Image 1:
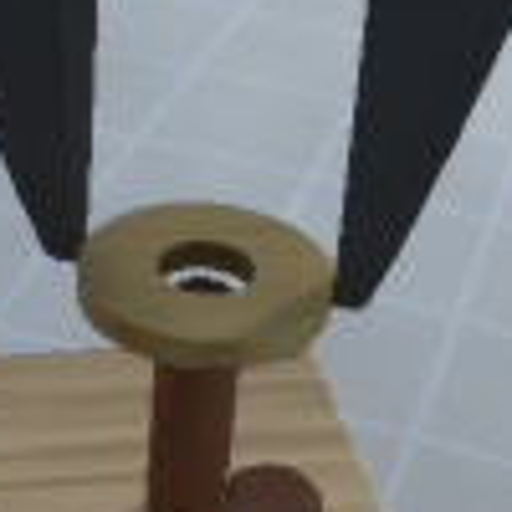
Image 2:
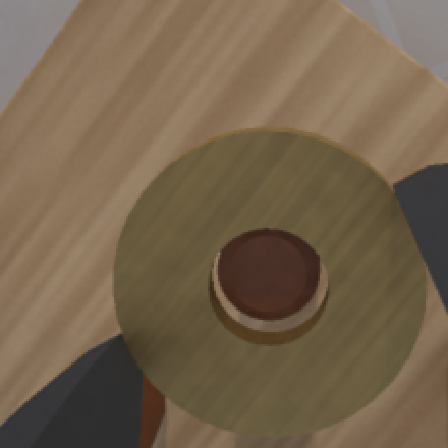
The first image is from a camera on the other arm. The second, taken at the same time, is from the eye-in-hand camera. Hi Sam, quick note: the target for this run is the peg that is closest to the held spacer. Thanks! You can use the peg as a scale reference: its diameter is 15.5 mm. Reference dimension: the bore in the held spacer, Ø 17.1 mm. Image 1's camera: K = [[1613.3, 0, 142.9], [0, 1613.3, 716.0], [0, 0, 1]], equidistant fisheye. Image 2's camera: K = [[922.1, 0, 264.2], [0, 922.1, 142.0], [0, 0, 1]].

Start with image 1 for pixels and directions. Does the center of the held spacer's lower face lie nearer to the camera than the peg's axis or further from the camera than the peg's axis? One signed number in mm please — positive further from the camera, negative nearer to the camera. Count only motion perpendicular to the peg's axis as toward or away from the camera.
-0.4
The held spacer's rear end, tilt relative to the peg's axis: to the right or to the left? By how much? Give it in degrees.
0°
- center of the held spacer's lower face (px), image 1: [203, 295]
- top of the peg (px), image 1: [203, 294]
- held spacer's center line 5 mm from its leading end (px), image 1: [205, 271]
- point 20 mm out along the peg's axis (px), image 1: [211, 196]
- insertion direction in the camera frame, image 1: [-0.05, 0.66, 0.75]
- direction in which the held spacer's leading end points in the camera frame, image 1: [-0.05, 0.66, 0.75]
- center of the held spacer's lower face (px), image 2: [270, 276]
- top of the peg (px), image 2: [267, 274]
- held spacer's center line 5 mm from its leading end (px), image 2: [268, 285]
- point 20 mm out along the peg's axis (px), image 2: [259, 317]
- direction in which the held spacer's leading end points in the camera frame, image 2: [0.06, -0.13, 0.99]
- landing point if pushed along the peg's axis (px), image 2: [270, 275]
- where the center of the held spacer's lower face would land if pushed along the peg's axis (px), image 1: [203, 296]
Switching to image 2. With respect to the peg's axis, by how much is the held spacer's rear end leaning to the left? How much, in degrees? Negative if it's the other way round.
0
